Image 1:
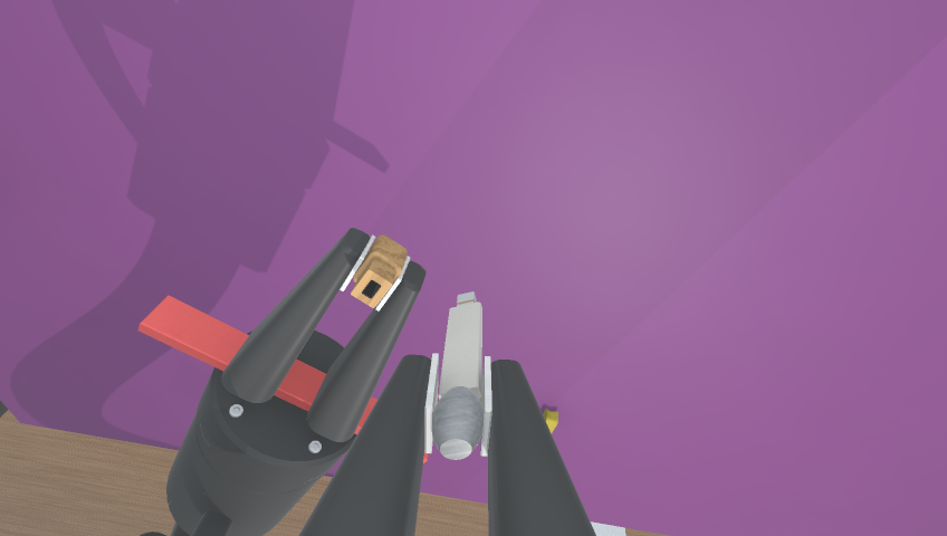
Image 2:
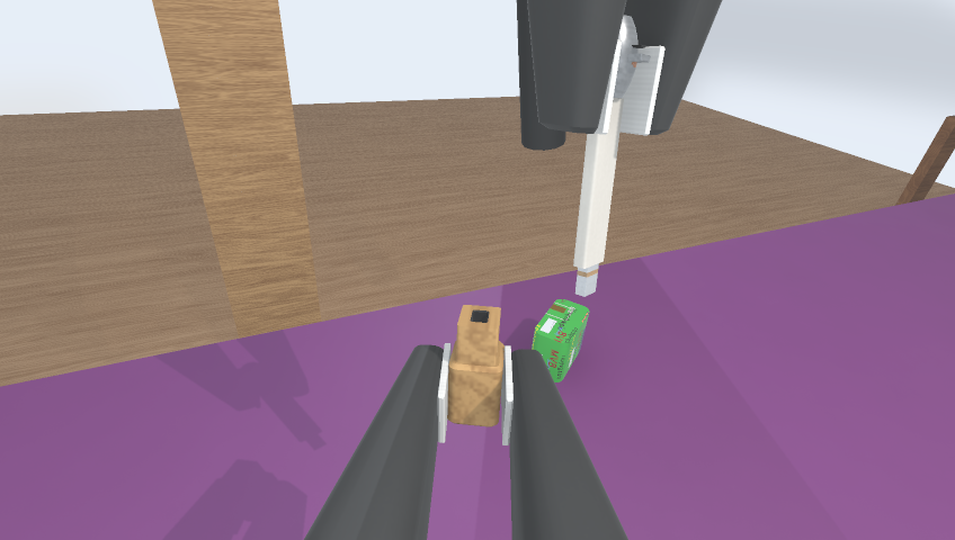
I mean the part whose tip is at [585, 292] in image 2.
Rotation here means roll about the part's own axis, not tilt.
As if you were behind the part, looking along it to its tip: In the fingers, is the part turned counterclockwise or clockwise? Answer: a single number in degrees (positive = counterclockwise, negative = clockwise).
18

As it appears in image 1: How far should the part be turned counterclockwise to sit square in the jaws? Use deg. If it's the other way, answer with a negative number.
-18
